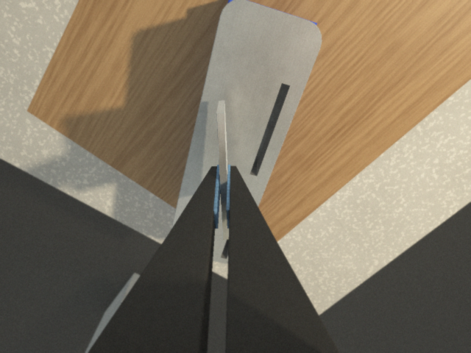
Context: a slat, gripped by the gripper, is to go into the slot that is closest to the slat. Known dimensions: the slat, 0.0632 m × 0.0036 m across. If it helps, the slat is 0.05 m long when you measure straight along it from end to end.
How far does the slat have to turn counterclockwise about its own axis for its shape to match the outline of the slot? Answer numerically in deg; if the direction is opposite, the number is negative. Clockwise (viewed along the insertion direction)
-18
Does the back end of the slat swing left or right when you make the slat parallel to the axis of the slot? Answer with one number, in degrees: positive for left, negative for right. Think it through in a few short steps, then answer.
Leading end at [224, 152]
50 mm back along its center line: [223, 180]
If it were straight, that would be at [214, 195]
The difference has a component of 8.3 px right
At about 2.11 px/mm, that's 8.3 / 2.11 = 3.9 mm
Its back end leans asin(3.9 / 50) = 4° that way, so its leading end points left
Final answer: 4
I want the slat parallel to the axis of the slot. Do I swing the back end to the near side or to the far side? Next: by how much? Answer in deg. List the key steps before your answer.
Leading end at [224, 152]
50 mm back along its center line: [223, 180]
If it were straight, that would be at [214, 195]
The difference has a component of 14.5 px to the near side
At about 1.8 px/mm, that's 14.5 / 1.8 = 8.1 mm
Its back end leans asin(8.1 / 50) = 9° that way, so its leading end points to the far side
Final answer: 9° to the far side
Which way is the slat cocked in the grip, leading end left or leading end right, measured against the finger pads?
left
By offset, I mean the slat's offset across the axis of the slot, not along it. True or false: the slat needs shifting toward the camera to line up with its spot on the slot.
True
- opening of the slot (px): [268, 133]
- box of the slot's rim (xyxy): [249, 83, 290, 176]
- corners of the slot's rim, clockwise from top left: [281, 83], [290, 85], [257, 176], [249, 174]
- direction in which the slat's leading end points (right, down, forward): [-0.03, -0.34, 0.94]
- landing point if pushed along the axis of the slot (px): [226, 143]
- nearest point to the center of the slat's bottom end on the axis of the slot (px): [269, 142]
